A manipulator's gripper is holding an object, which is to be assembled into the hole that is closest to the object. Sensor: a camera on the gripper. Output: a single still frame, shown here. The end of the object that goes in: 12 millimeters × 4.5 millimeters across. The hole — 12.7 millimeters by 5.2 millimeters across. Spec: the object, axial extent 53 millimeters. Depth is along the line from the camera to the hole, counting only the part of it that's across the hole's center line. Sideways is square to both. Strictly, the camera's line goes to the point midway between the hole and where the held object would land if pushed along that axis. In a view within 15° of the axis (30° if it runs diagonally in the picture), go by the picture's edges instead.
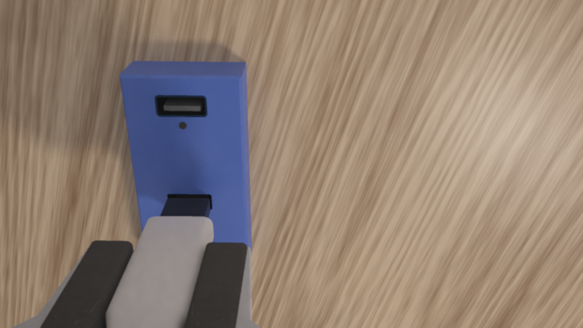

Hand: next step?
It's lined up and straight, so push it straight in.
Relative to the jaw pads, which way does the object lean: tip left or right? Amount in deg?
Left, 1°
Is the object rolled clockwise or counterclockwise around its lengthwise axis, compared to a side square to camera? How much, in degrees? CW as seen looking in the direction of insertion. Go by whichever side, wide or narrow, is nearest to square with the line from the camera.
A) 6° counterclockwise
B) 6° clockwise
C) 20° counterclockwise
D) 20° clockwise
C
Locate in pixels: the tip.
x=188, y=204
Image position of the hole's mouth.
x=189, y=201
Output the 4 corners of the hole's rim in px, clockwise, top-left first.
x=166, y=193, x=211, y=194, x=212, y=210, x=168, y=209
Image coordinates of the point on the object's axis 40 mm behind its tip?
x=156, y=301
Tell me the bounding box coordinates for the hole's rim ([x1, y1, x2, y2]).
[166, 193, 212, 210]
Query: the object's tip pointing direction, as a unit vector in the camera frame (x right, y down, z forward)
[0.00, -0.45, 0.89]
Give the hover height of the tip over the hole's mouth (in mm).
1.5 mm
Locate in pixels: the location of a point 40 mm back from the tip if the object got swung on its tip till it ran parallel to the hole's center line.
x=154, y=300
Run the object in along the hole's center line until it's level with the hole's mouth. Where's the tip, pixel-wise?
x=189, y=202
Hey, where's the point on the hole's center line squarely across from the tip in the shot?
x=188, y=204
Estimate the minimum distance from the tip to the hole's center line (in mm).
0.0 mm
